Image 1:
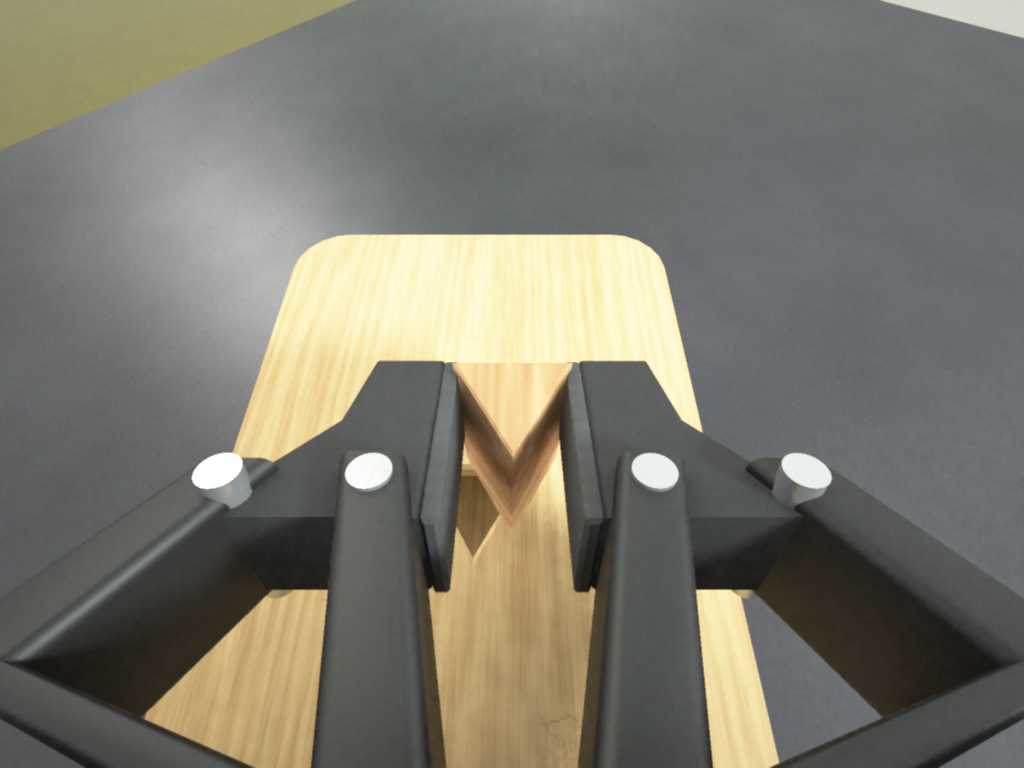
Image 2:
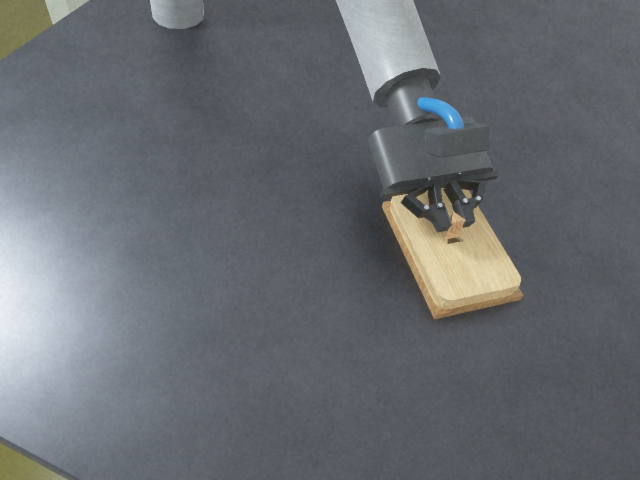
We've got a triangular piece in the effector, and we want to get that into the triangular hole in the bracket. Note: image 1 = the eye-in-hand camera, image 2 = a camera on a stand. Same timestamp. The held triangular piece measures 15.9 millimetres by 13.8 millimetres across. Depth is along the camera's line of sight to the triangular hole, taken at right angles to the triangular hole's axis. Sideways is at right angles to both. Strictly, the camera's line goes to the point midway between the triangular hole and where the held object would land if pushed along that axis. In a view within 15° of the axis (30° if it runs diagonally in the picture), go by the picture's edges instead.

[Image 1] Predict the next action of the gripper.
Move the triangular piece 6.6 mm to the left and 0.8 mm further from the camera. Then slide it straight in.
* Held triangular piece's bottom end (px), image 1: [511, 481]
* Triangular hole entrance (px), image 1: [475, 495]
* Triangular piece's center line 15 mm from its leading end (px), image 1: [511, 440]
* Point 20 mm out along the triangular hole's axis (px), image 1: [467, 447]
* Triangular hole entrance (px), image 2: [453, 238]
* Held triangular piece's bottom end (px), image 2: [449, 235]
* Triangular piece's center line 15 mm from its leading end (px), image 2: [453, 226]
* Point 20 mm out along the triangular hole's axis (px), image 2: [458, 226]
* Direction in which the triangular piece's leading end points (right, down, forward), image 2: [-0.08, 0.60, 0.80]
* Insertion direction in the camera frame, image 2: [-0.08, 0.62, 0.78]
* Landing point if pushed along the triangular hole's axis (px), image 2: [447, 239]
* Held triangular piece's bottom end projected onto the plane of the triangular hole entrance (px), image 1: [511, 496]
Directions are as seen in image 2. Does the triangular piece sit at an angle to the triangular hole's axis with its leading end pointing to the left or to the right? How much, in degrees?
0°
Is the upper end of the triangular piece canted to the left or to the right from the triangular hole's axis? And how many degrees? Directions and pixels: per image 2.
0°
